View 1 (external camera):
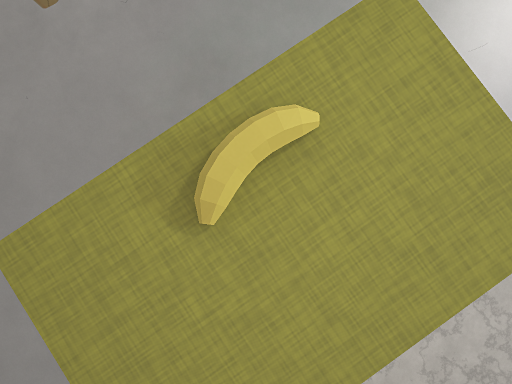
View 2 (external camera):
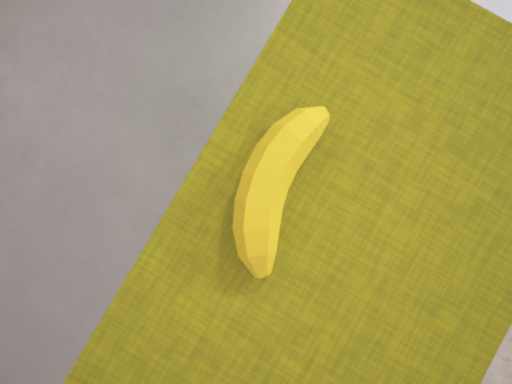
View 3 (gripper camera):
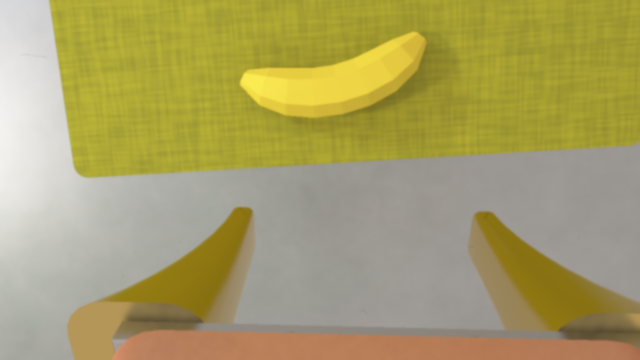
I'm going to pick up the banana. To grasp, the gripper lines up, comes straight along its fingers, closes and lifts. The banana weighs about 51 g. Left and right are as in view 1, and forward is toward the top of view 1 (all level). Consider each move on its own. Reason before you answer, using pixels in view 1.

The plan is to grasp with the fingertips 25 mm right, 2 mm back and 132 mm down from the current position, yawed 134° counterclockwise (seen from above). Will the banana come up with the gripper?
Open fingertips: (188, 75) and (285, 100)
Their height above the table: 36 mm
Way in: clear.
Between the pads: nothing. They close 10 mm short of it.
Answer: No

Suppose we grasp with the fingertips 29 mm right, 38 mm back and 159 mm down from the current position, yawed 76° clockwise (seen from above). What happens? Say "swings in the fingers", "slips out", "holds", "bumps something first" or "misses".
Open fingertips: (211, 118) and (275, 183)
Their height above the table: 9 mm
Way in: clear.
The fingers overlap it by 21 mm from their tips.
Width at the pads: 30 mm
Once gripped, the pads press on it head-on.
Weight: about 51 g
Center of mass: (248, 153)
The pads can hold that.
Answer: holds
